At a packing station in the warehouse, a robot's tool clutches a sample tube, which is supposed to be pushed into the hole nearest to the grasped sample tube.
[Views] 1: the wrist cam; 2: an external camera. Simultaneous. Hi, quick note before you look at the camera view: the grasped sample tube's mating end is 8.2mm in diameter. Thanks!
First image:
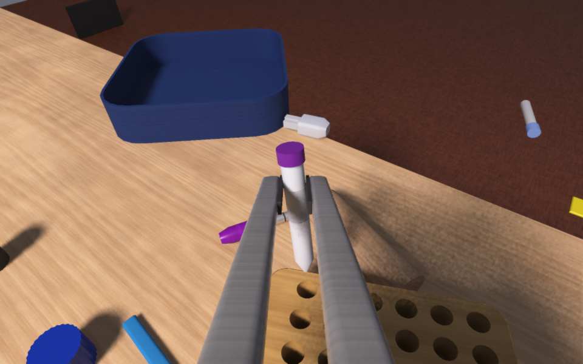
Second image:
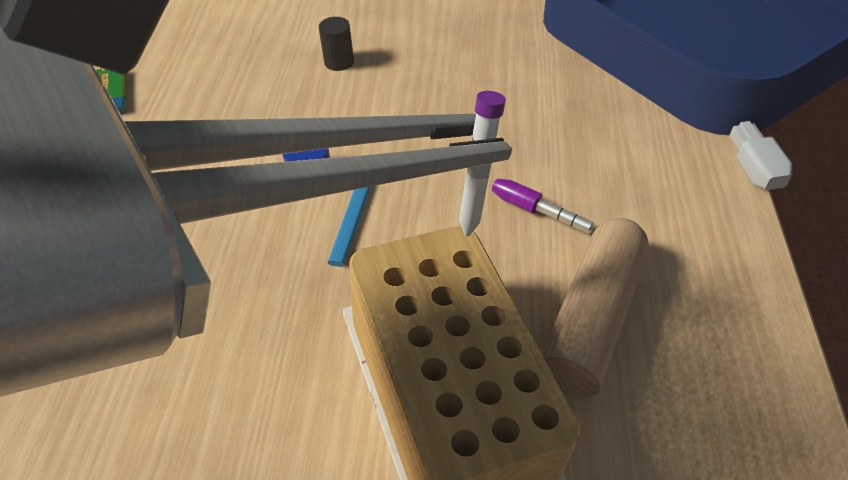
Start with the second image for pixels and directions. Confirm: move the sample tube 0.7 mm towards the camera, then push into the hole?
Not yet. Swing the sample tube's tail end 10° towards the camera, pivoting on its tip. Then make that move, and slide it straight in.
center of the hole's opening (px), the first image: [306, 289]
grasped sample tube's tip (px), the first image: [305, 270]
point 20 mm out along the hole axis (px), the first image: [307, 261]
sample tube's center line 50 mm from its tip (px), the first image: [292, 170]
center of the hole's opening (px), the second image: [464, 259]
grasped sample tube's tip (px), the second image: [467, 234]
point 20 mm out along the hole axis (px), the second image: [468, 225]
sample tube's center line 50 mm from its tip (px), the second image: [487, 121]
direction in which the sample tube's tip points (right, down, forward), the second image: [-0.10, 0.77, 0.63]
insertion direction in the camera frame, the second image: [-0.04, 0.66, 0.75]
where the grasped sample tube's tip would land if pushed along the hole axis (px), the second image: [464, 257]
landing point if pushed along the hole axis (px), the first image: [305, 288]
